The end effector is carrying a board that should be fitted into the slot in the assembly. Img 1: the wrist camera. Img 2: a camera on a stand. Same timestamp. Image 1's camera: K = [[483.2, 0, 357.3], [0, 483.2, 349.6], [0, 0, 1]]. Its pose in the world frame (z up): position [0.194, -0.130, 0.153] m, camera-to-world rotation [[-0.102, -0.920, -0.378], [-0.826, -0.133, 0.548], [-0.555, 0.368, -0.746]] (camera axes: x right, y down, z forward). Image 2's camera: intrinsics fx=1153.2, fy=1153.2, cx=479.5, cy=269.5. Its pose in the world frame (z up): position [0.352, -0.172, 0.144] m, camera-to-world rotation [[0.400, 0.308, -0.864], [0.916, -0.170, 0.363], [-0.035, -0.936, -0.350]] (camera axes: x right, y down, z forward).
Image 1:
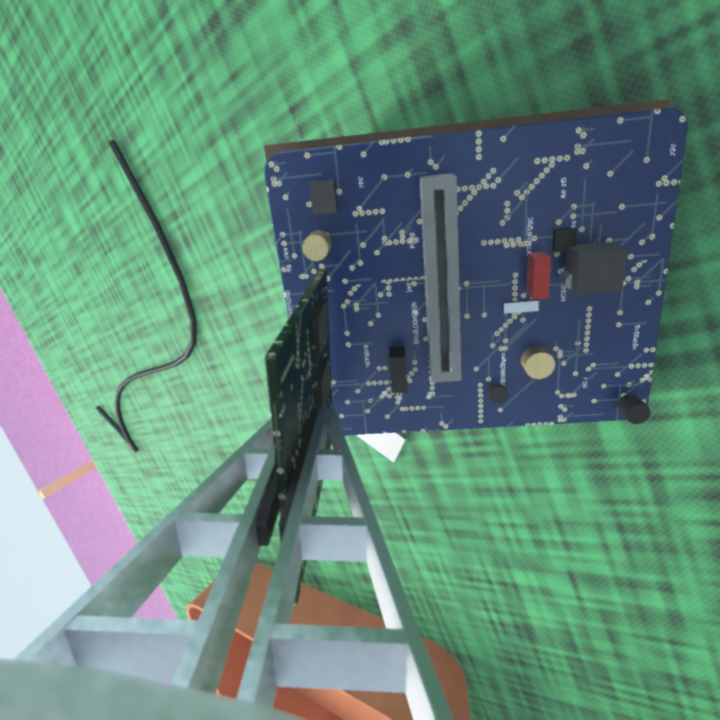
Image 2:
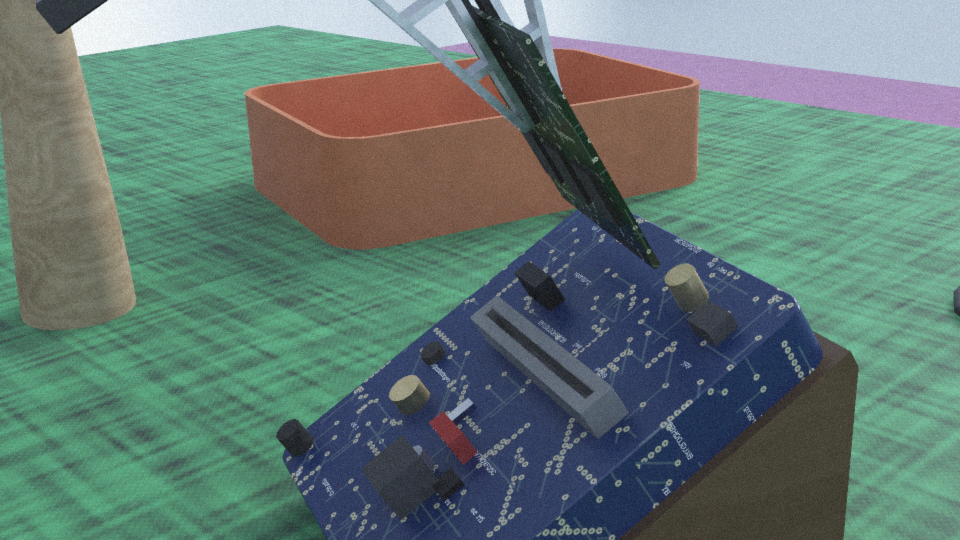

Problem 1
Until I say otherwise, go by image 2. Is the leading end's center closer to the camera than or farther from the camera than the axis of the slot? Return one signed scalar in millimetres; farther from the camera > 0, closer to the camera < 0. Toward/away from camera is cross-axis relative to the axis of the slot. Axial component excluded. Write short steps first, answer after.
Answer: Image 2: leading end at (608, 229), slot at (534, 349)
Image 1: leading end at (327, 354), slot at (442, 287)
Let g be the gap along the axis, d the offset away from image 2's camera, and s the offset to the right in image 2
s ≈ 26.3 mm
In image 2 it looks 12.2 mm out along the axis: 0.83 g + 0.56 d - 0.04 s = 12.2
In image 1 it looks 5.0 mm out along the axis: 0.28 g + 0.82 d - 0.49 s = 5.0
Solving: g = 1.6 mm, d = 21.3 mm
=> 21.3
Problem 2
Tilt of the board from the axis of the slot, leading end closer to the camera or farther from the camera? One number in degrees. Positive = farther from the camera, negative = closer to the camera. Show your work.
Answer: If it were straight, the board would be seen about 59° from end-on
It's seen about 58° from end-on
Its rear end leans 59 - 58 = 1° closer to the camera, so its leading end points farther from the camera
=> 1
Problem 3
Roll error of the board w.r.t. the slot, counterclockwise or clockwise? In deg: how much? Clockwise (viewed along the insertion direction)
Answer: clockwise, 5°
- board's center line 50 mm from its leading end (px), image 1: (290, 471)
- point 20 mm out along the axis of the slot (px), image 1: (453, 313)
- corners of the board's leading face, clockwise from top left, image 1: (320, 269), (326, 269), (333, 429), (327, 429)
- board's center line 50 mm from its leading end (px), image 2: (496, 39)
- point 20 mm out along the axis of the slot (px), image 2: (485, 277)
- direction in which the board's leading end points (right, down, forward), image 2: [0.49, 0.72, 0.50]
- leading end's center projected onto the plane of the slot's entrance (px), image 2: (611, 235)
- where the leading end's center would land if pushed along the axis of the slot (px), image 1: (328, 352)
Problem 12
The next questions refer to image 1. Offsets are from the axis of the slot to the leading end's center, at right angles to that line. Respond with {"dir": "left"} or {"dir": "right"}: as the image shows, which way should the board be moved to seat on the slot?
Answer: {"dir": "right"}
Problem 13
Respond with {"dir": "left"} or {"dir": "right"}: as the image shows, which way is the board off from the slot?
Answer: {"dir": "left"}
